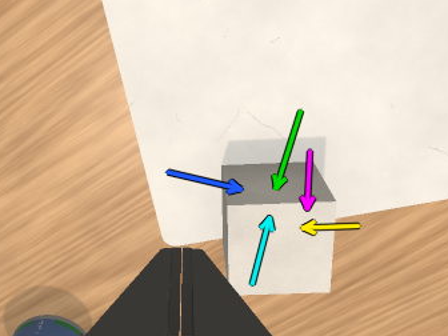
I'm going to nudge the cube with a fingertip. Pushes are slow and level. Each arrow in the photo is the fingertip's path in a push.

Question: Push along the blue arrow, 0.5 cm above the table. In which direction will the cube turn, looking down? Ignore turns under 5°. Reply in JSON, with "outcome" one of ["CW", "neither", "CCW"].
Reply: {"outcome": "CW"}
